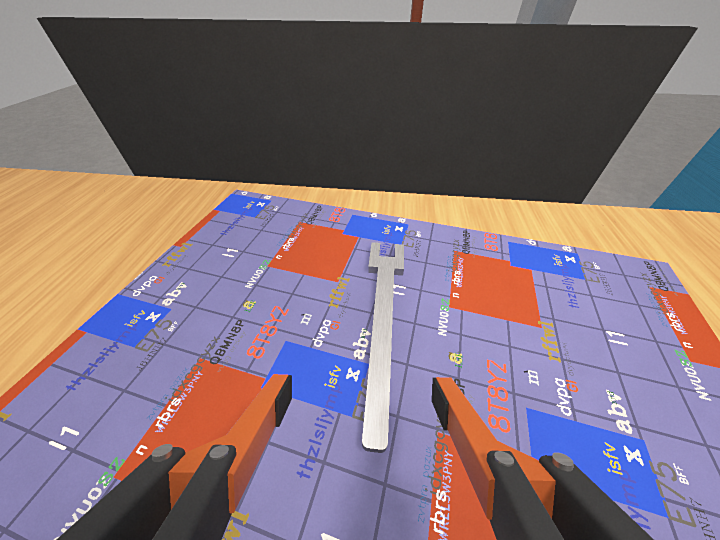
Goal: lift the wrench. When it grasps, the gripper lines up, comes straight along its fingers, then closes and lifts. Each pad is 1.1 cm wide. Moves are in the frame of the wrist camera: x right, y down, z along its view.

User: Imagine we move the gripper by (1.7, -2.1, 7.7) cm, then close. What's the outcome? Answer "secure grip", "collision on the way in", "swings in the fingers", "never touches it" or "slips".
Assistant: secure grip
